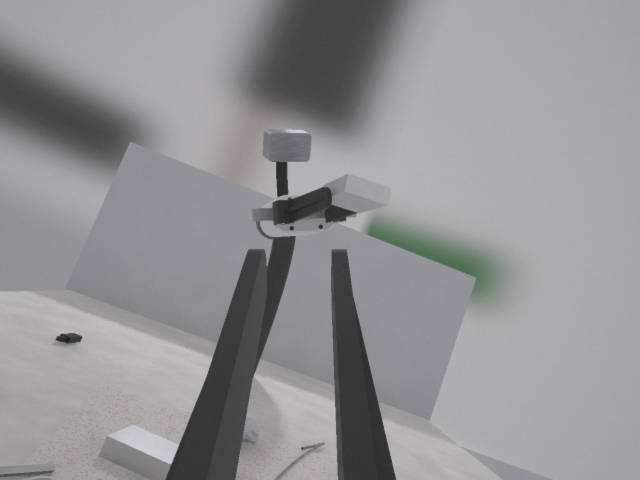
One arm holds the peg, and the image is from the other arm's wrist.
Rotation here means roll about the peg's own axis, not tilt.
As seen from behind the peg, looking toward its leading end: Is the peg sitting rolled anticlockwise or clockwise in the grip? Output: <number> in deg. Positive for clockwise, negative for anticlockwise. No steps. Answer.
-18
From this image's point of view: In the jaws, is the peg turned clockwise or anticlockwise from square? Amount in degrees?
clockwise, 18 deg
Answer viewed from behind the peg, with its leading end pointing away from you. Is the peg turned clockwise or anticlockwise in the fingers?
anticlockwise
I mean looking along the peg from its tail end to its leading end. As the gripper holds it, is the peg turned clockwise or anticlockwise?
anticlockwise
